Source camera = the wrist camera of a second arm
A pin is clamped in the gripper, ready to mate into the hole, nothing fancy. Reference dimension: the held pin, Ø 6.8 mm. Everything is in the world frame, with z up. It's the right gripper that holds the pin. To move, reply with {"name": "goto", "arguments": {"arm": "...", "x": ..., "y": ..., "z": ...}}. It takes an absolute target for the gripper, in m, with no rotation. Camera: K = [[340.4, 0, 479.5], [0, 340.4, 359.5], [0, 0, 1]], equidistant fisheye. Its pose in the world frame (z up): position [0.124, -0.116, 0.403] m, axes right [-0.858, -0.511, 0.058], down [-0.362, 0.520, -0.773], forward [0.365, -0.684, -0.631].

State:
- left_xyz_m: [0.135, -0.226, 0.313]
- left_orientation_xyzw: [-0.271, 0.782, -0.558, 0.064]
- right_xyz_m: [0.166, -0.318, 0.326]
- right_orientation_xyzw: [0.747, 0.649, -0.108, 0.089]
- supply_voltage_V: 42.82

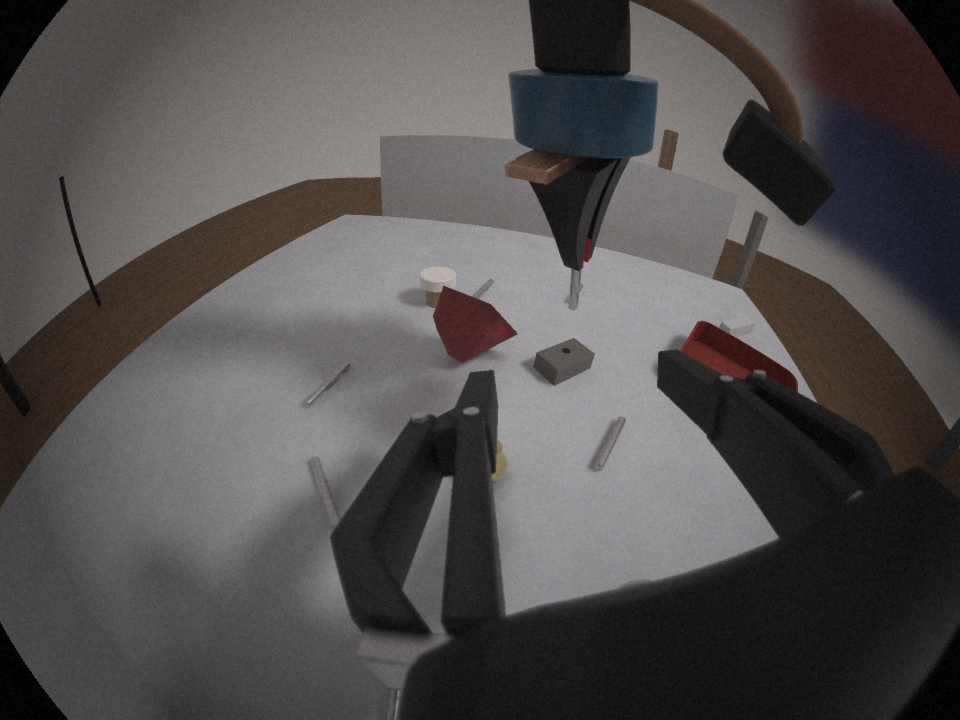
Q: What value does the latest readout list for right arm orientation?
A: [0.747, 0.649, -0.108, 0.089]
